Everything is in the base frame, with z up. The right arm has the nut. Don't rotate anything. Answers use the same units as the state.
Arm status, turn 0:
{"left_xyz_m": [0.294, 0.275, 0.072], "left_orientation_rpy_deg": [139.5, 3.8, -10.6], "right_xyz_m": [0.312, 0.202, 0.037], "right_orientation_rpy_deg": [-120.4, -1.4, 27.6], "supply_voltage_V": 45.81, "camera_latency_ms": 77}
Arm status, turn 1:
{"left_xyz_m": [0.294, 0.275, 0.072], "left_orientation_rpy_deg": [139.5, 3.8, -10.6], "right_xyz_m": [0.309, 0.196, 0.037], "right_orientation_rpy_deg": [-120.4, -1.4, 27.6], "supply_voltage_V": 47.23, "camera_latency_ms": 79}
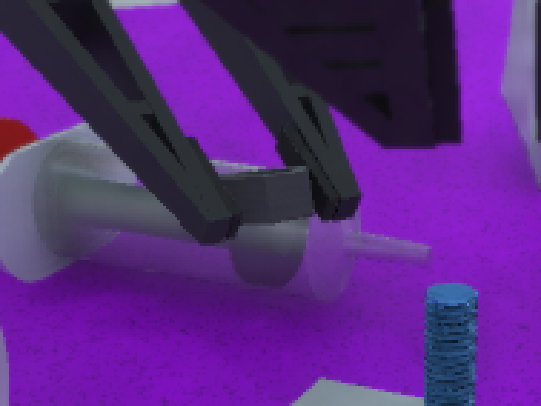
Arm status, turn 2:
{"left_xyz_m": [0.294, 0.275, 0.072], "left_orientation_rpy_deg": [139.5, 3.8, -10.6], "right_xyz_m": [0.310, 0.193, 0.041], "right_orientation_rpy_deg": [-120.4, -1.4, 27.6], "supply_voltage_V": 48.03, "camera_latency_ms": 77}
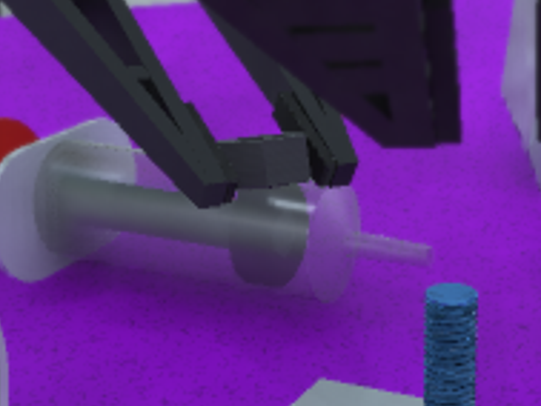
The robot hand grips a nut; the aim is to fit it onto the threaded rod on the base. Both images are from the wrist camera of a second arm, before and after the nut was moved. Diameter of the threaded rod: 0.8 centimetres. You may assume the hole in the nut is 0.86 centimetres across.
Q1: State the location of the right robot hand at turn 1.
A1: [0.309, 0.196, 0.037]
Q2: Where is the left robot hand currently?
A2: [0.294, 0.275, 0.072]
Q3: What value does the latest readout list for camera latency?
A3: 77 ms
